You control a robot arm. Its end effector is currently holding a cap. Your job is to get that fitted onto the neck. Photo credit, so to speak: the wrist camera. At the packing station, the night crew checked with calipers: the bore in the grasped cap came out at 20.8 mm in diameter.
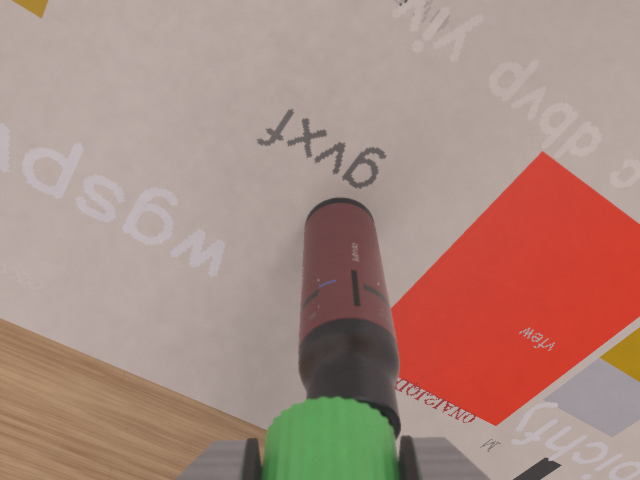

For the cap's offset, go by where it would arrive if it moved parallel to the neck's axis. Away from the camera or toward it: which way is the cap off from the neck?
toward
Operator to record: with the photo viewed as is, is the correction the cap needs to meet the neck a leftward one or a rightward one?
Rightward
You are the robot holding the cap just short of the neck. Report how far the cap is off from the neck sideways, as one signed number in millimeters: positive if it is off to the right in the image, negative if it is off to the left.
-5 mm
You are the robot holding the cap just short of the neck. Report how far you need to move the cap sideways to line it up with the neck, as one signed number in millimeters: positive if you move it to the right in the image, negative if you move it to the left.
+5 mm
